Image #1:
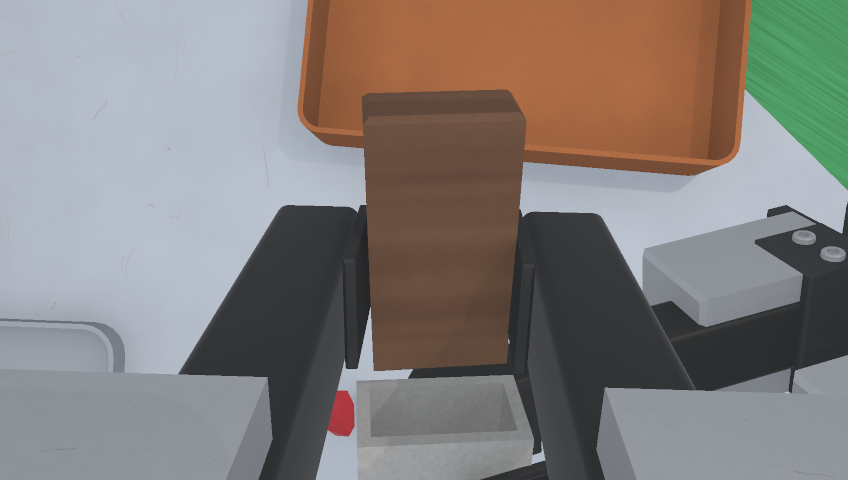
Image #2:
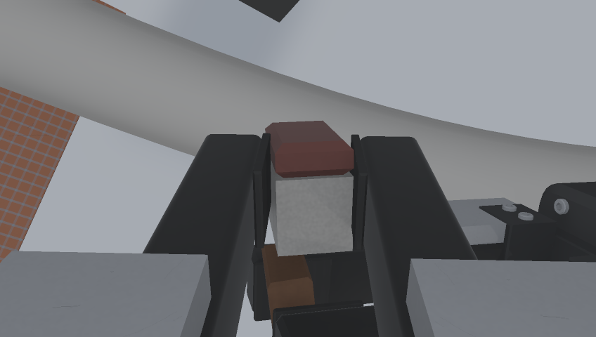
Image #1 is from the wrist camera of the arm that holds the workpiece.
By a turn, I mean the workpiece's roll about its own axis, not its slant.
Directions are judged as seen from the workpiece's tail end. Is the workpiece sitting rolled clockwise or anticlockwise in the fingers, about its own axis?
anticlockwise

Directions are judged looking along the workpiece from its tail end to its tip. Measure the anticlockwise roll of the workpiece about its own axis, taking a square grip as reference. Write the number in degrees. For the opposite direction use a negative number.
7

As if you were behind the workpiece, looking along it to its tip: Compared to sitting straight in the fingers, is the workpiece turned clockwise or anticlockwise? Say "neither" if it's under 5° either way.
anticlockwise
